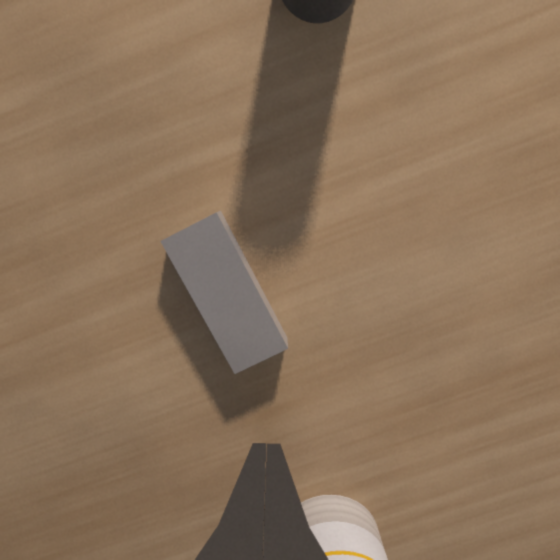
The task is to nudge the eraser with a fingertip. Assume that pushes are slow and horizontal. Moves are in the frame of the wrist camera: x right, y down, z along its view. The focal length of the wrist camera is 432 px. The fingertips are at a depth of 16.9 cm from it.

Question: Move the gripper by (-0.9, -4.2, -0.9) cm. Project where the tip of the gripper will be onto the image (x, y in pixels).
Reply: (240, 348)

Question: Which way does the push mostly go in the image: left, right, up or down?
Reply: up

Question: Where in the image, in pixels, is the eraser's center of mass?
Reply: (227, 292)

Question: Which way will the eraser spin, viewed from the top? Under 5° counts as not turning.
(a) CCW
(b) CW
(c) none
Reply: c

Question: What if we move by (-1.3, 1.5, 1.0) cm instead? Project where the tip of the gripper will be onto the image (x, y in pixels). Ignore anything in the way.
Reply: (236, 480)
